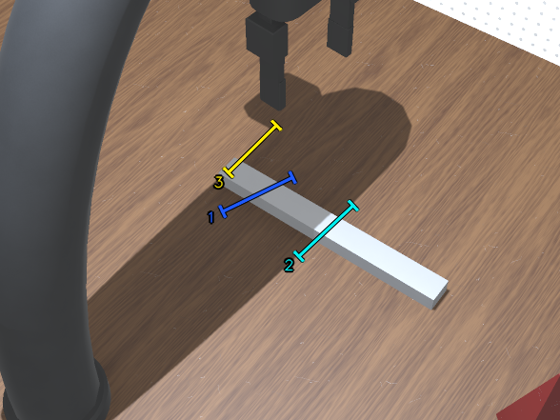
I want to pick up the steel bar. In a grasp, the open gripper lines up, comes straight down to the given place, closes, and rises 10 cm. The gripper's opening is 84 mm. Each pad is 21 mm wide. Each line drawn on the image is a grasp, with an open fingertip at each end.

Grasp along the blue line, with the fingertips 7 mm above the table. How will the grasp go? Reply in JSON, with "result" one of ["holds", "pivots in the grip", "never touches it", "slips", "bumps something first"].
{"result": "pivots in the grip"}
